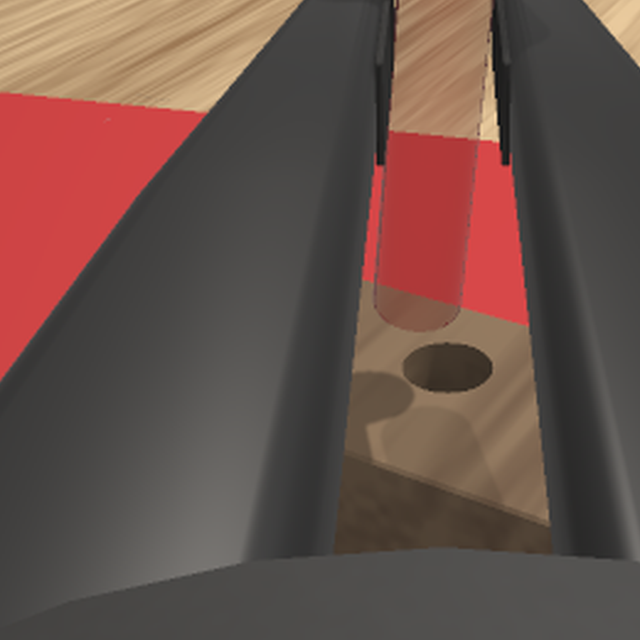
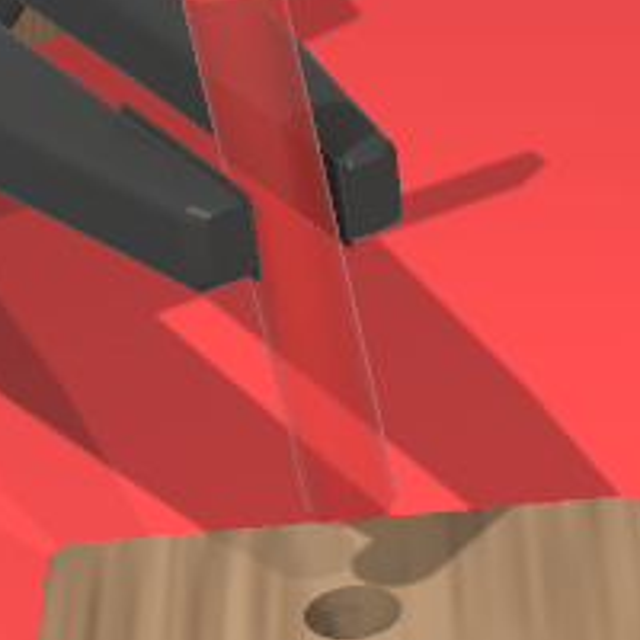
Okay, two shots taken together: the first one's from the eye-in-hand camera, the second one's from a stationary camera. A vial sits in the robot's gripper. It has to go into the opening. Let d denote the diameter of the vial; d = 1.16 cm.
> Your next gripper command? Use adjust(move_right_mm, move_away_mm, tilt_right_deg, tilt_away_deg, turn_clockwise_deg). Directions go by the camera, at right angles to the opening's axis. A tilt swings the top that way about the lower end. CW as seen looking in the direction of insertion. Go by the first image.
adjust(4.1, 4.9, -5, 4, 0)
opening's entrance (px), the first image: (447, 367)
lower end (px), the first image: (416, 308)
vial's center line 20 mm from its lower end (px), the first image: (428, 174)
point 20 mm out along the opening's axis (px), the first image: (447, 236)
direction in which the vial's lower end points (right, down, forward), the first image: [-0.09, 0.92, 0.38]
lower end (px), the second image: (353, 504)
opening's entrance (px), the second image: (352, 612)
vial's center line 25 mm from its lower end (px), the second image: (311, 330)
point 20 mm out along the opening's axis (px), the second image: (337, 476)
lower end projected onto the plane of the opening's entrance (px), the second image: (362, 584)
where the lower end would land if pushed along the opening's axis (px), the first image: (416, 387)
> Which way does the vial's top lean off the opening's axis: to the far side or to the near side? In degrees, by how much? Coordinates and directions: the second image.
1° to the far side
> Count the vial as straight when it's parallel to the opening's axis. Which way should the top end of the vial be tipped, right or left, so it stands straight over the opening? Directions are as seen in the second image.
It should be tipped right.
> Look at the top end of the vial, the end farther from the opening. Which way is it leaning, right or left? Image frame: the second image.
Left
